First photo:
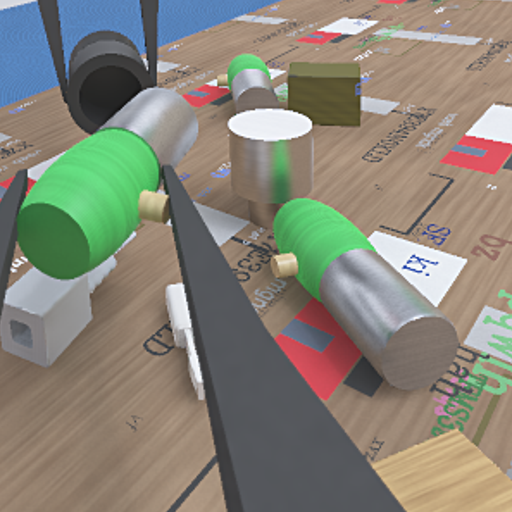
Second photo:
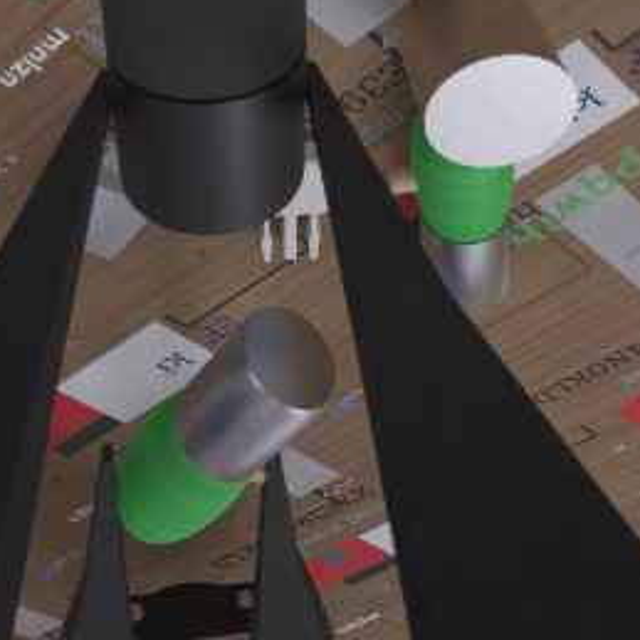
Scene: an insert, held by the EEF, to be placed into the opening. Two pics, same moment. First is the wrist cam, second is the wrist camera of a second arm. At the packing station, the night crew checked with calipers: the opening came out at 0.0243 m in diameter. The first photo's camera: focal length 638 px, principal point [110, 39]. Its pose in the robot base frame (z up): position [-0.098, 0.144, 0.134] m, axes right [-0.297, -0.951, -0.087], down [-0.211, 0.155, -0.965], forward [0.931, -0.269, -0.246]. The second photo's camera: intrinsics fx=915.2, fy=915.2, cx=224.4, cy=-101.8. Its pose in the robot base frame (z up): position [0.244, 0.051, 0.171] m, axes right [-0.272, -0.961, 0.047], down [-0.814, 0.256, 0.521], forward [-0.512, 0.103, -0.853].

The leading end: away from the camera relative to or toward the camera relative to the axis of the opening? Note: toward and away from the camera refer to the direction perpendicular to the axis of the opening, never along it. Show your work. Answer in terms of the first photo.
The first photo: leading end at [163, 120], opening at [111, 97]
The second photo: leading end at [290, 356], opening at [212, 163]
Let g be the gap along the axis, d the offset away from the first photo's camera, and s the offset to the right in the first photo
s ≈ 14.5 mm
In the first photo it looks 10.0 mm out along the axis: 0.27 g + 0.96 d - 0.11 s = 10.0
In the second photo it looks 38.4 mm out along the axis: 0.72 g - 0.68 d + 0.14 s = 38.4
Solving: g = 48.9 mm, d = -1.7 mm
=> toward
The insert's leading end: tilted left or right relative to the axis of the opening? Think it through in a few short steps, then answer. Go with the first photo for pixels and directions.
Leading end at [163, 120]
50 mm back along its center line: [84, 206]
If it were straight, that would be at [193, 188]
The difference has a component of 109.7 px left
At about 4.37 px/mm, that's 109.7 / 4.37 = 25.1 mm
Its tail end leans asin(25.1 / 50) = 30° that way, so its leading end points right
=> right
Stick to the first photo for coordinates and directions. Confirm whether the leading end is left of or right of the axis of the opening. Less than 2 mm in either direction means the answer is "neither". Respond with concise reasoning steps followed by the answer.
Leading end at [163, 120], opening at [111, 97]
Gap along the axis ≈ 48.7 mm
Pushed straight in, it lands at [146, 81]
Its miss has a component of 38.5 px right
Scale that way ≈ 2.66 px/mm
Offset = 38.5 / 2.66 = 14.5 mm
=> right
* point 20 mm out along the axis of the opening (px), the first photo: [114, 112]
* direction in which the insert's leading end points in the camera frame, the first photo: [0.44, -0.29, 0.85]
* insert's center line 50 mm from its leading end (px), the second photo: [179, 468]
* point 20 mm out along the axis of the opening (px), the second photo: [216, 241]
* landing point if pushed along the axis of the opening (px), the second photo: [291, 176]
